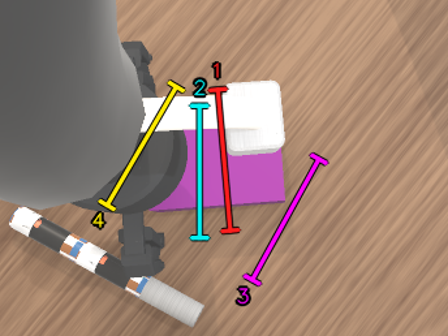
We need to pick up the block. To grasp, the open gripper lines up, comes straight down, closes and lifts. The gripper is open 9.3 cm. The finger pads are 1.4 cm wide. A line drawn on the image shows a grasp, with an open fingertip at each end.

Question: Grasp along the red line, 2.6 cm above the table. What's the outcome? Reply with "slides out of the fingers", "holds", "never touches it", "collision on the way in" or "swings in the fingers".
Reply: holds
